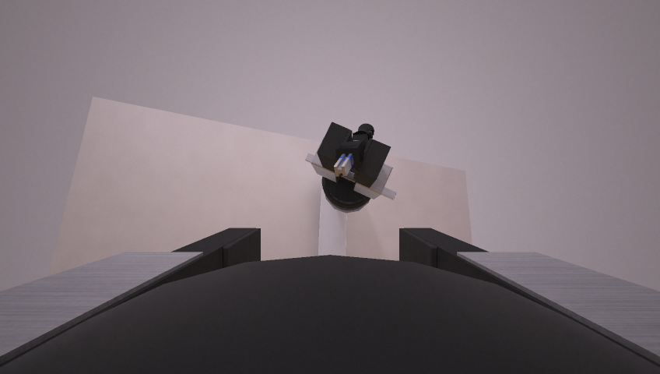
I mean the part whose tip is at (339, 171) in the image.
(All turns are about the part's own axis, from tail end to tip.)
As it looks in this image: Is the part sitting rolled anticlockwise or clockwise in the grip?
Anticlockwise
